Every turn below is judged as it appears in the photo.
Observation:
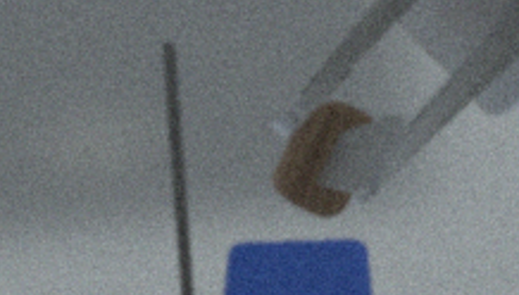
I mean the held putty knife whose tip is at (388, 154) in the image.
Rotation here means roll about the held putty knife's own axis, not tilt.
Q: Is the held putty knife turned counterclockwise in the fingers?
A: Yes

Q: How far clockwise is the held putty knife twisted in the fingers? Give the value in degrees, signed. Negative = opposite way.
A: -17
